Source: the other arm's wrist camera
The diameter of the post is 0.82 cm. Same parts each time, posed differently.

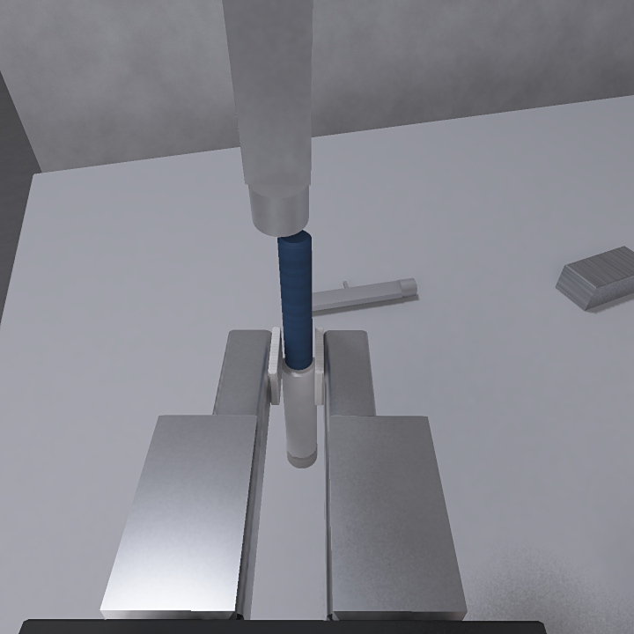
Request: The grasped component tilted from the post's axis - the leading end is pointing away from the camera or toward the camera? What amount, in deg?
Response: Away, 11°

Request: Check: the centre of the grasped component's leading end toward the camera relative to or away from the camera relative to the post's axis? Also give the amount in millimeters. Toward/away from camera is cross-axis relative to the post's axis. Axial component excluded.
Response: Away, 1.3 mm

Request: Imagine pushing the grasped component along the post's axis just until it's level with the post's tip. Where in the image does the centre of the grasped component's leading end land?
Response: x=281, y=232

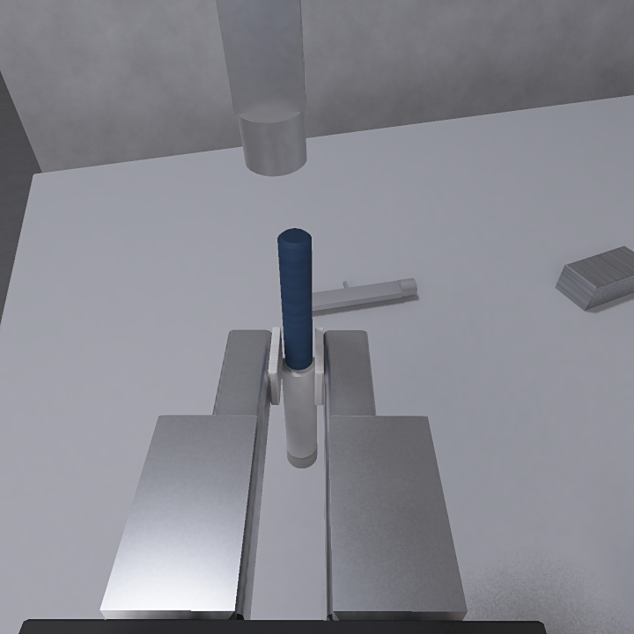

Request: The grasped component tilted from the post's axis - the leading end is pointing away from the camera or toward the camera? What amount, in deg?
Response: Away, 4°

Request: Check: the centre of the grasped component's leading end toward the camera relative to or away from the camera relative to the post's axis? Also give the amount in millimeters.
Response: Away, 1.5 mm

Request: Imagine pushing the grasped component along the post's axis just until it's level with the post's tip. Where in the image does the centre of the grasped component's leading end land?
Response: x=280, y=232

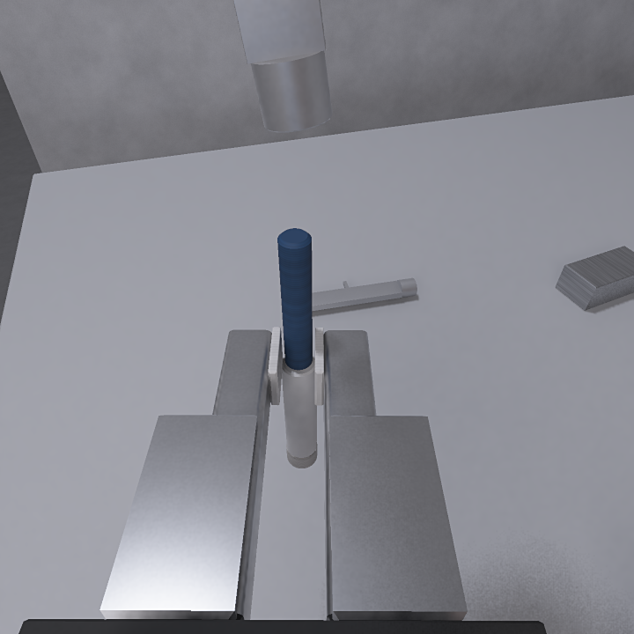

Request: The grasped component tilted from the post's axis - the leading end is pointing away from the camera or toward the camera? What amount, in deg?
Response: Toward, 6°

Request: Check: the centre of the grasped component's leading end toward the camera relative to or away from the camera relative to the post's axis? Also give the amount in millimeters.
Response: Toward, 4.4 mm

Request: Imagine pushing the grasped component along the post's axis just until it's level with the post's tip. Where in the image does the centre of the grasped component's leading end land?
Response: x=301, y=246

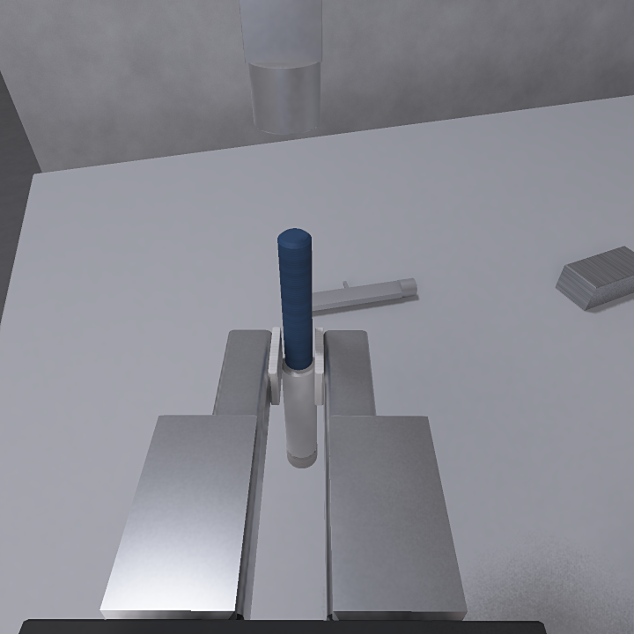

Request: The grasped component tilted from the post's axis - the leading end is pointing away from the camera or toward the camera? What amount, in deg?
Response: Toward, 2°

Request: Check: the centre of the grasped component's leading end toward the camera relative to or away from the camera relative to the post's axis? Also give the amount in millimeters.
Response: Toward, 1.3 mm

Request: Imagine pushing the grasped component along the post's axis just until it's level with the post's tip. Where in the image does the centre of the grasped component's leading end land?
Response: x=292, y=238
